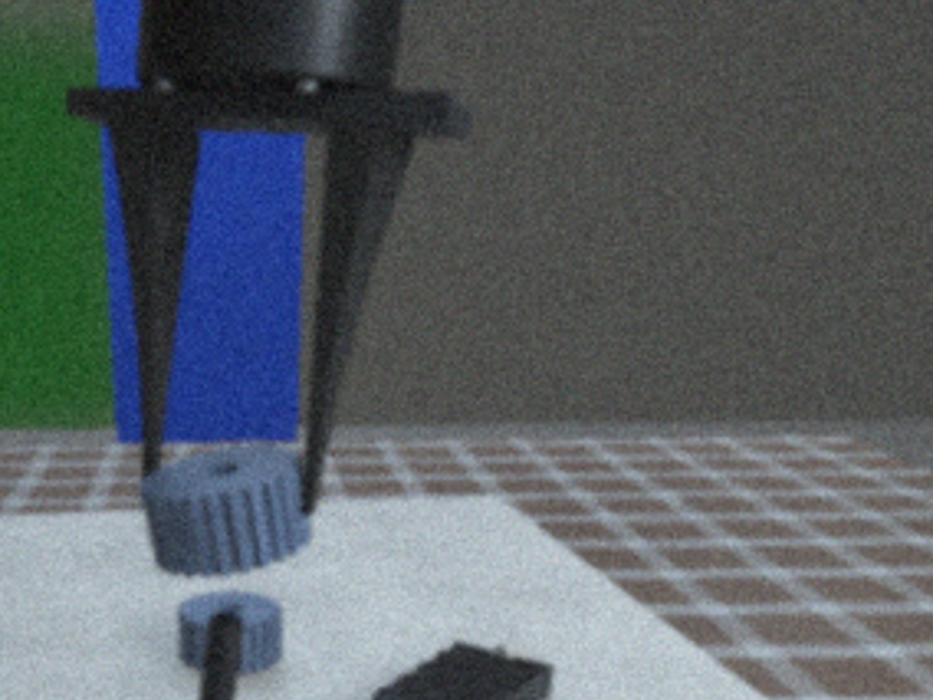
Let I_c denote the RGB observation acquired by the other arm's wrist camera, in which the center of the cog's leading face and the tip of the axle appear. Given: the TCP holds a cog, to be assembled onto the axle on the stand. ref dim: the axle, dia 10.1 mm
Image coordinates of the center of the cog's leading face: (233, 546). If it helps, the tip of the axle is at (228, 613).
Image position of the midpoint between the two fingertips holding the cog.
(226, 501)
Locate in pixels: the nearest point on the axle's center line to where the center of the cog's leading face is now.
(237, 546)
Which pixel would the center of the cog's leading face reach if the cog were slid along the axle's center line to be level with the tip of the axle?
(224, 613)
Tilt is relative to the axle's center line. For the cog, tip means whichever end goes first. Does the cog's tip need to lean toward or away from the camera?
It needs to lean toward the camera.
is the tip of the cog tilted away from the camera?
yes
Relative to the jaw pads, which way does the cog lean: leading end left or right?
Right
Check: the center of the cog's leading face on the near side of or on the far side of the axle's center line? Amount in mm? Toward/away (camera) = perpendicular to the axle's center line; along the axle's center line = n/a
Unclear from this view: somewhere between 12.0 mm to the near side and 9.0 mm to the far side. I'd look again from closer, or from another side.
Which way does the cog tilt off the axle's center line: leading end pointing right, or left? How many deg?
17° right
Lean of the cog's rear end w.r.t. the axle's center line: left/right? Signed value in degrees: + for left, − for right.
17
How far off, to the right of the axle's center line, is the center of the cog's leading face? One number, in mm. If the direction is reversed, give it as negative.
-1.0
